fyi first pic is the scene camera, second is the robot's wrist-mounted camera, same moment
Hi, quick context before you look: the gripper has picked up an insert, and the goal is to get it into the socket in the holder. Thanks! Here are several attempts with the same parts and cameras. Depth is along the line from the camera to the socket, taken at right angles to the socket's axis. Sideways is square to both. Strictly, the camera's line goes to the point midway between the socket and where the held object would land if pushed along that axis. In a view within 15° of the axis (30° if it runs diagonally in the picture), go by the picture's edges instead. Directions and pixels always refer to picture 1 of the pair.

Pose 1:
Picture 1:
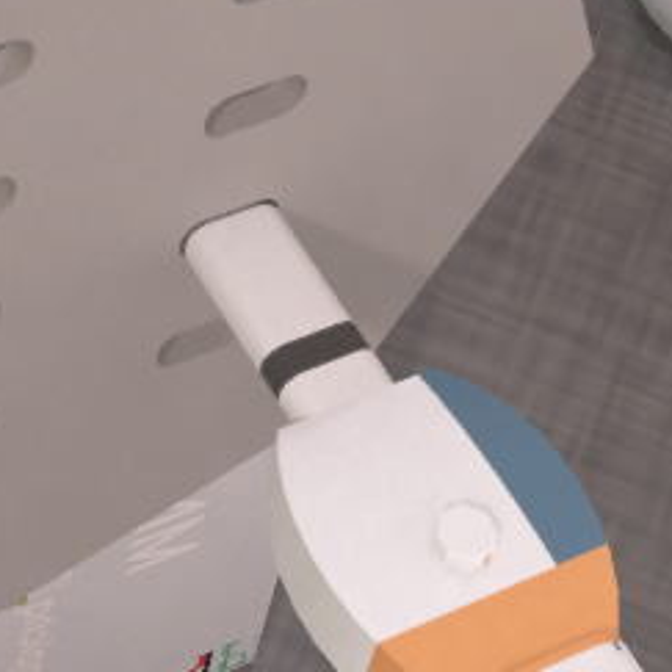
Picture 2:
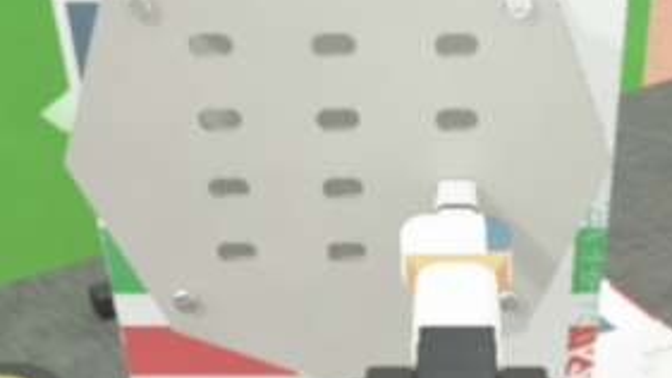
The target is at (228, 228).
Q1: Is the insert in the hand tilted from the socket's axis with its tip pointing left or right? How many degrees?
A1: 0°
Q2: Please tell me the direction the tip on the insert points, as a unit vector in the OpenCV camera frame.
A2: [-0.43, -0.67, 0.60]

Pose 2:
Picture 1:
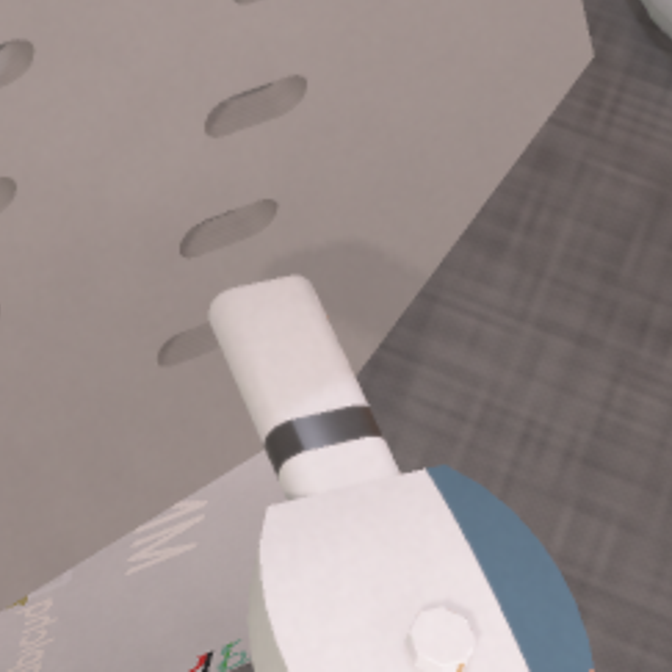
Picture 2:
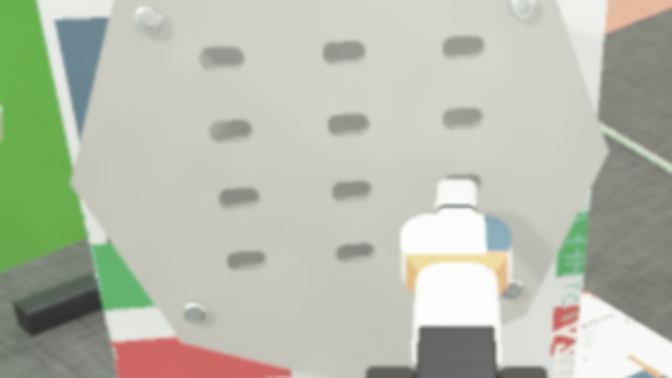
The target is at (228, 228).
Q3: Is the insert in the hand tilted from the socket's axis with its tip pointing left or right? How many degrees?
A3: 8° right
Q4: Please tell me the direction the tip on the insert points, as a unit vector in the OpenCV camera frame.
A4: [-0.28, -0.69, 0.66]

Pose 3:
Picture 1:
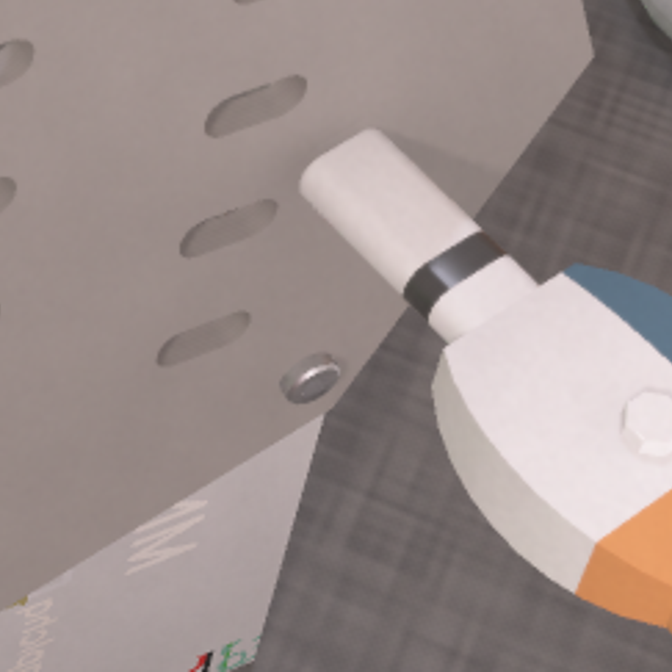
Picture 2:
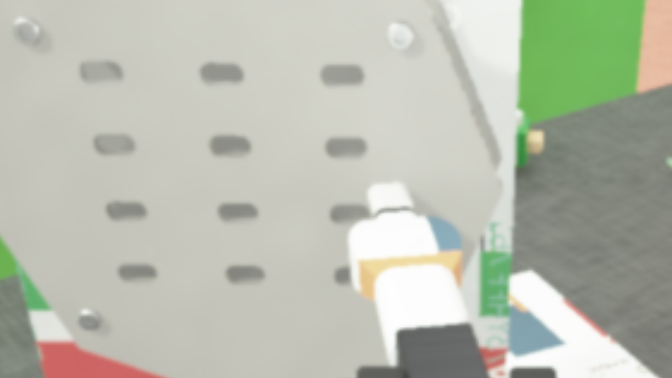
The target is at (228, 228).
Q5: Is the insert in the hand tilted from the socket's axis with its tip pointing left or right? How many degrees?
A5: 10° left
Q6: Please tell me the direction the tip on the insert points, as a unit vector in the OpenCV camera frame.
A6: [-0.59, -0.61, 0.53]

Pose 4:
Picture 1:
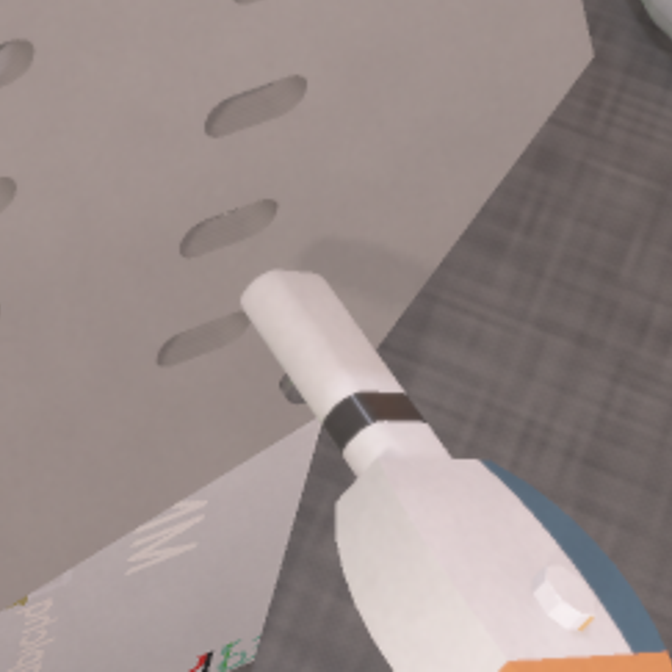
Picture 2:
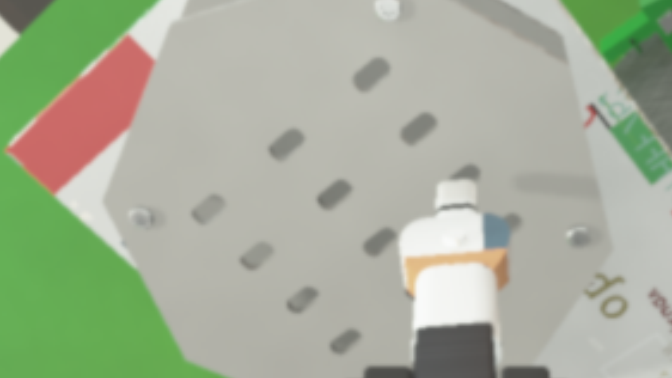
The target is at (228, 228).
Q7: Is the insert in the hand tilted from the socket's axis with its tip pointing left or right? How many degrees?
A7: 1° left
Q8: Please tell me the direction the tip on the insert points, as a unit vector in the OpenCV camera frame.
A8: [-0.44, -0.65, 0.61]

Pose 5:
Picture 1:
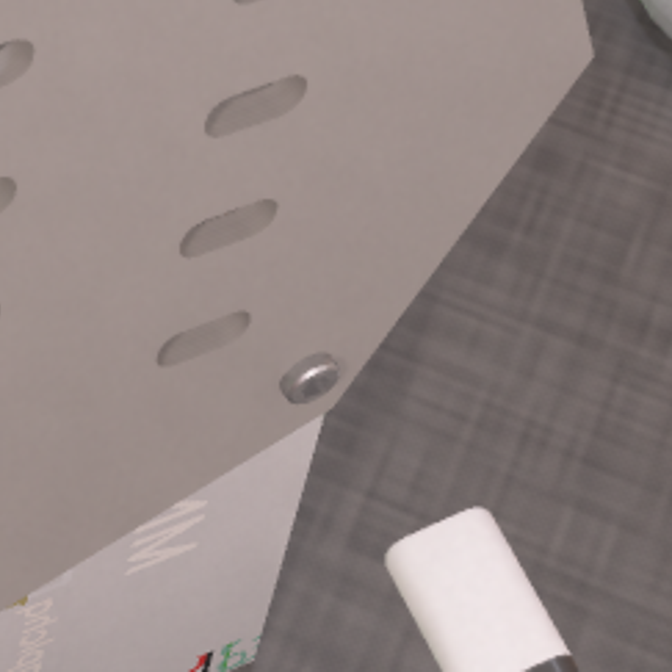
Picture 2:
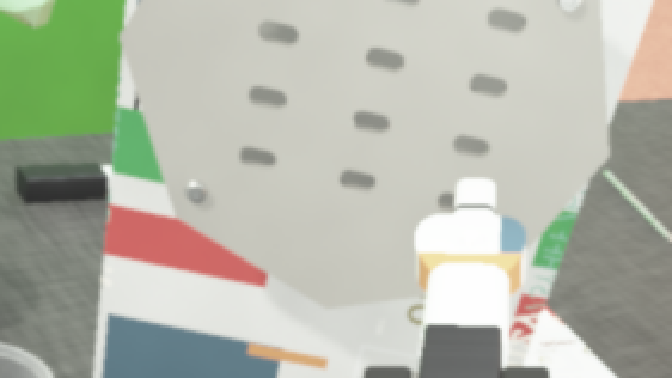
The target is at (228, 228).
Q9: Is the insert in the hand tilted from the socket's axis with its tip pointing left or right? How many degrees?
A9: 4° right
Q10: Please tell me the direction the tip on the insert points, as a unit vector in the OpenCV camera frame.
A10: [-0.36, -0.70, 0.62]

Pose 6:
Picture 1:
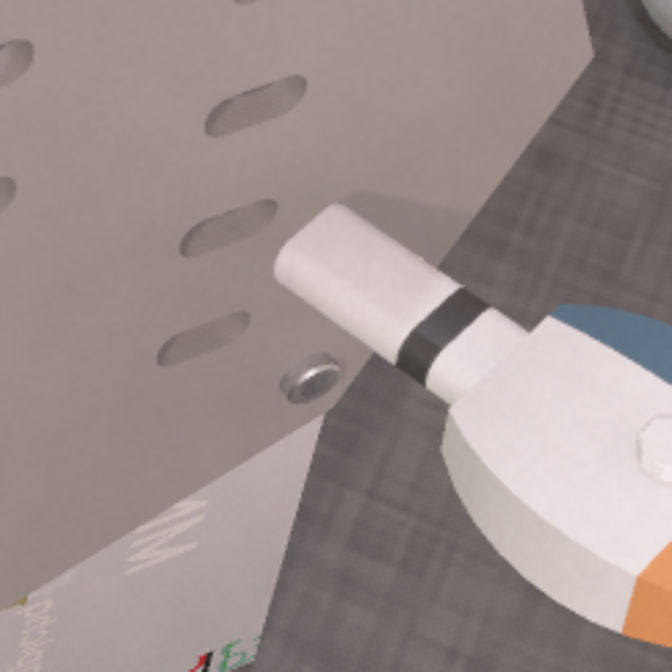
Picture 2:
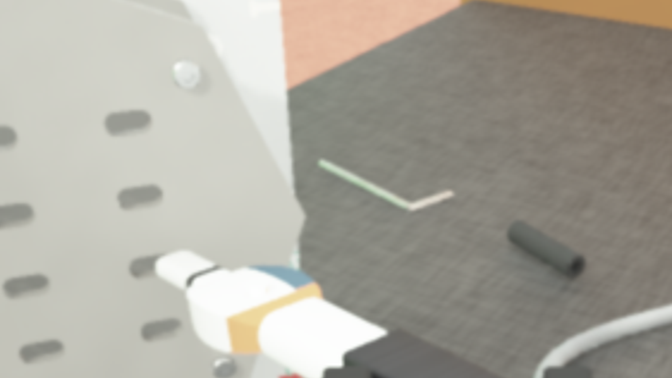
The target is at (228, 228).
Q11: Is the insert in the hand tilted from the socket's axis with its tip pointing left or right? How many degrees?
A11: 20° left
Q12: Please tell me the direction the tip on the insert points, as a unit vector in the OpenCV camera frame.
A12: [-0.71, -0.47, 0.53]
